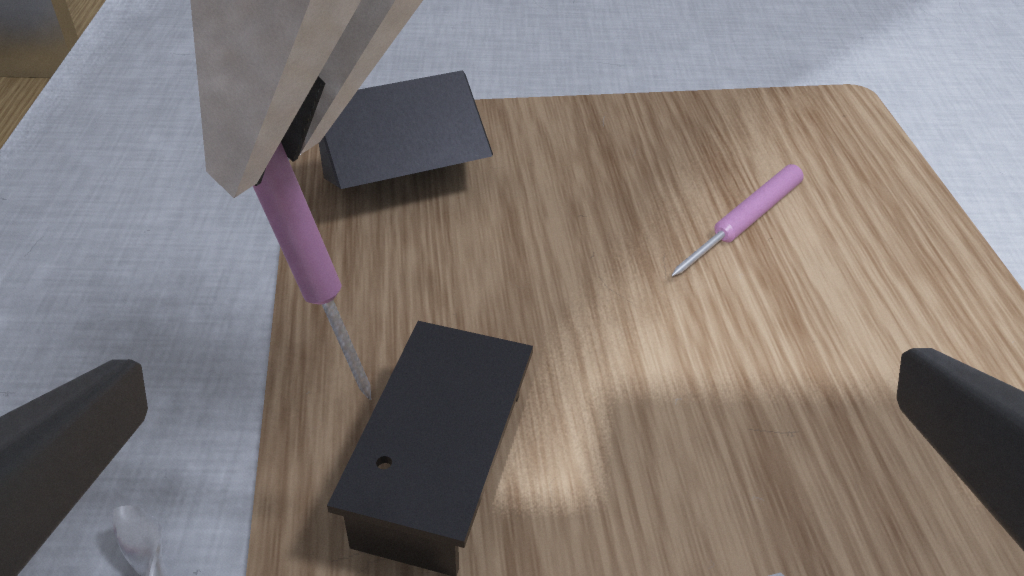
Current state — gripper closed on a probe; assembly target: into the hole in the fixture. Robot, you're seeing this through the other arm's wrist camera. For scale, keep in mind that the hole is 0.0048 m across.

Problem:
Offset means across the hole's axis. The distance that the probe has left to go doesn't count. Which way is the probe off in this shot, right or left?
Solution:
It's off to the left.
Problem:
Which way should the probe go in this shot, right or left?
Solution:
It should go right.
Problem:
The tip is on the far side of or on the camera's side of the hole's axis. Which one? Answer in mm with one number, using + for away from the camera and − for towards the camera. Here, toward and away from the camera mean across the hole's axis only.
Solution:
3
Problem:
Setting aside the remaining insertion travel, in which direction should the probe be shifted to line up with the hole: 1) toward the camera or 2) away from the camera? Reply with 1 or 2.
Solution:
1
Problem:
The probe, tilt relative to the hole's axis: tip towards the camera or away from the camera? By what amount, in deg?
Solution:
Towards, 12°
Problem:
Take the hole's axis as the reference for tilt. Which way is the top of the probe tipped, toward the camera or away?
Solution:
away
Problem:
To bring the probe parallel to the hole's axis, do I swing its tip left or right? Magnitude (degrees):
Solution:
Left, 13°
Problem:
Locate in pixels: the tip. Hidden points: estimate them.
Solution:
(370, 399)
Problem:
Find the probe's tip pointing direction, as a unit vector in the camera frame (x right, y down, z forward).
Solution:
[0.24, 0.80, 0.55]
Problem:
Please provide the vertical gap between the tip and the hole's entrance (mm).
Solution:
26 mm
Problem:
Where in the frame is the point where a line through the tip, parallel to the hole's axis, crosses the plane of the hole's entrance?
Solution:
(377, 454)
